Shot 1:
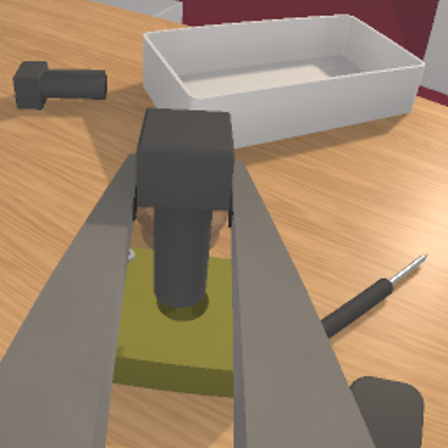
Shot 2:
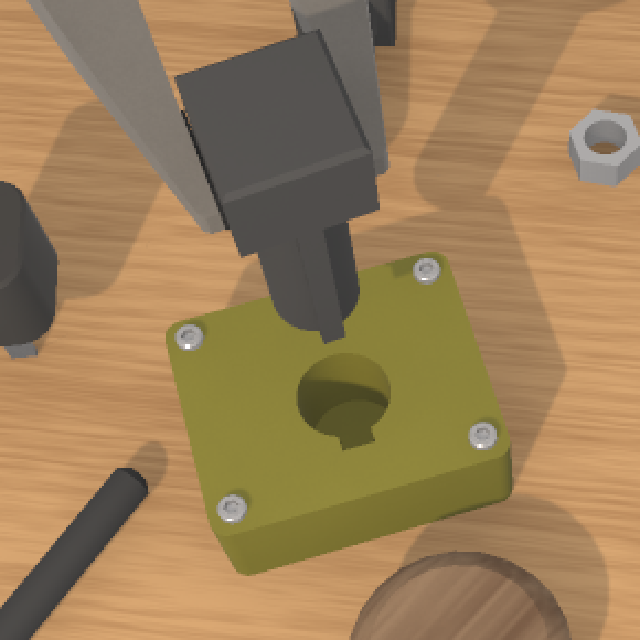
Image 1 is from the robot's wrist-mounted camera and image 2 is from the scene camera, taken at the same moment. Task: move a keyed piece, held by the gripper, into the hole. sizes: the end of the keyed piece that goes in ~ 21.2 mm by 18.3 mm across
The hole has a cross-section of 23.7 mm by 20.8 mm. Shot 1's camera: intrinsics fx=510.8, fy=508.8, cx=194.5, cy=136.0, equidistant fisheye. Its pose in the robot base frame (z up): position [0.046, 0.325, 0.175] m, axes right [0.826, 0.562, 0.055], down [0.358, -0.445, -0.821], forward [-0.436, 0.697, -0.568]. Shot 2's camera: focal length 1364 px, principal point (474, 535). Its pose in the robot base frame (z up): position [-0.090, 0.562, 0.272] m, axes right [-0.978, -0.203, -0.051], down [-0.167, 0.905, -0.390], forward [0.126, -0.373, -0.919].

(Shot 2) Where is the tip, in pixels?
(315, 291)
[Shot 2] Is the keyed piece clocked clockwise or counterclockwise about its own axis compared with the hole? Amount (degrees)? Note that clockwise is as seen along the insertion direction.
4.7° counterclockwise
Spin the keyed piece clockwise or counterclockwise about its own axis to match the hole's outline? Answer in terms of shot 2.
clockwise
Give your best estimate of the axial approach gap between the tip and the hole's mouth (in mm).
23
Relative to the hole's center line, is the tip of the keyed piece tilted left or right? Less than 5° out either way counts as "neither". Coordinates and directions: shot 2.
neither
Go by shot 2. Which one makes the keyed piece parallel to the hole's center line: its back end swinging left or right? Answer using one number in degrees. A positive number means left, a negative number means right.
1.0
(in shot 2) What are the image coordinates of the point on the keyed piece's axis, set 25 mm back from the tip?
(300, 229)
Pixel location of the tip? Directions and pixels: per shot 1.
(179, 288)
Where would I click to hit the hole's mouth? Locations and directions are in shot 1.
(182, 300)
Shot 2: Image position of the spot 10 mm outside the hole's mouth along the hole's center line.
(336, 371)
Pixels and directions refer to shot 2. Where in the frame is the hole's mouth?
(343, 394)
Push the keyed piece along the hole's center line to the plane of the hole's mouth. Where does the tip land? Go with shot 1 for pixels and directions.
(177, 324)
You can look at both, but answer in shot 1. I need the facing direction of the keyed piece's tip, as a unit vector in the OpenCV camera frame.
[-0.05, 0.88, 0.47]
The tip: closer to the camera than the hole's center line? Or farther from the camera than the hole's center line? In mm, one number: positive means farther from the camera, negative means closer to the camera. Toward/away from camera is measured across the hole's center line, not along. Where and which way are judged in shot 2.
12
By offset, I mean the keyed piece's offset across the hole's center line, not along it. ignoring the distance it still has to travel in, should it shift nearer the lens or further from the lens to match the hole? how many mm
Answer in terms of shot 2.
nearer the lens, 12 mm
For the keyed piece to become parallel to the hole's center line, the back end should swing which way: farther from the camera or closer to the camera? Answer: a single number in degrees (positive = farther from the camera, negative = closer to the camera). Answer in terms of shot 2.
6.5
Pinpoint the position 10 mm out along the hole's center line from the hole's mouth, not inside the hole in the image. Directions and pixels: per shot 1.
(183, 284)
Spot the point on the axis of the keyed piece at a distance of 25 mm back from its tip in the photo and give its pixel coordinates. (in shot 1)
(182, 233)
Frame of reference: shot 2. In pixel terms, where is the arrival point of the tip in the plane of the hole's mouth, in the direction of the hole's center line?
(331, 348)
